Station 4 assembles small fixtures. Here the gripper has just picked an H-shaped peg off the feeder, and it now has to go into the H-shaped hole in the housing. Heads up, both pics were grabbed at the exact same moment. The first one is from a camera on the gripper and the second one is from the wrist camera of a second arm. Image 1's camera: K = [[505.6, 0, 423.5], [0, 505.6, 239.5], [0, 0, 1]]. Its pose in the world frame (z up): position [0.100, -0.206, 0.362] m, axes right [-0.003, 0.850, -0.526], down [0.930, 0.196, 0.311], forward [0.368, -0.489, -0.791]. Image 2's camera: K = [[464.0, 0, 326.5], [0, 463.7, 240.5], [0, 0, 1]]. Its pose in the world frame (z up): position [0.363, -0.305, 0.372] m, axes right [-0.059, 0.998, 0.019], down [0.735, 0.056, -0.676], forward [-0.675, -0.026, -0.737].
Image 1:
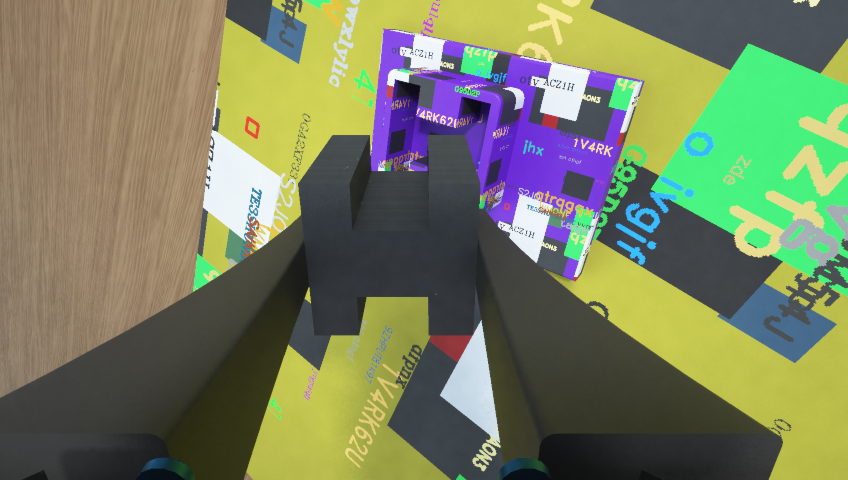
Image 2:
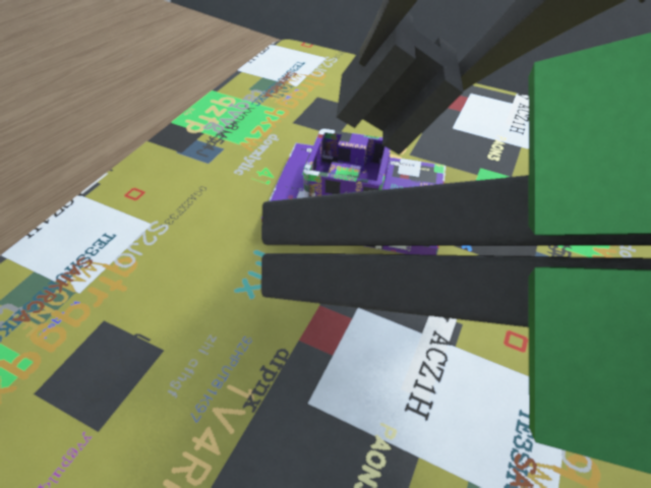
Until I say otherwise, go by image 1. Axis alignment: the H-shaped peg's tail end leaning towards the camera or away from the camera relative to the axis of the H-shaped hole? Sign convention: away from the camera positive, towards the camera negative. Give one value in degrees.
-28

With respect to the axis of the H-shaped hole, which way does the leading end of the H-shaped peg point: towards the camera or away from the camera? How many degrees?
away, 28°

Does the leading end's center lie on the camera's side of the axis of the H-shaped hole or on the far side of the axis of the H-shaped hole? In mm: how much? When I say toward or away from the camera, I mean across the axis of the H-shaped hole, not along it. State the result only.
camera's side, 4.4 mm

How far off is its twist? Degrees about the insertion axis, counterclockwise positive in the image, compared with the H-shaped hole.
+9

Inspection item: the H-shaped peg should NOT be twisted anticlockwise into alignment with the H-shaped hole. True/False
True

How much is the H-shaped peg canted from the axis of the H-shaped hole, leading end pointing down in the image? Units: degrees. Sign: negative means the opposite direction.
-16

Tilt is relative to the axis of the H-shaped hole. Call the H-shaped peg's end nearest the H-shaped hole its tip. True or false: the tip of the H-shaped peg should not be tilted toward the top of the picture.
True
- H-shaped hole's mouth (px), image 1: (432, 145)
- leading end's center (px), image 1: (400, 197)
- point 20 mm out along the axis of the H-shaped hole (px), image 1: (401, 155)
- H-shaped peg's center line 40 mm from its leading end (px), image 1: (393, 254)
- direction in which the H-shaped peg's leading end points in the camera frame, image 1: [0.00, -0.42, 0.91]
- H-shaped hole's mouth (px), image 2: (349, 155)
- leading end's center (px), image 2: (369, 113)
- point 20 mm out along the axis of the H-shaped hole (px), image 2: (351, 126)
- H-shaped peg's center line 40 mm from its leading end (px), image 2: (420, 55)
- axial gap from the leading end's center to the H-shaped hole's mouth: 34.8 mm
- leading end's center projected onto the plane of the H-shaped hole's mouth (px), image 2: (364, 166)
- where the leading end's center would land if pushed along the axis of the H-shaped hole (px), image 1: (453, 174)

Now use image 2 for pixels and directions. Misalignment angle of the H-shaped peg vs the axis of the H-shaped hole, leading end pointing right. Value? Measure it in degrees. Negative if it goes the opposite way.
-32
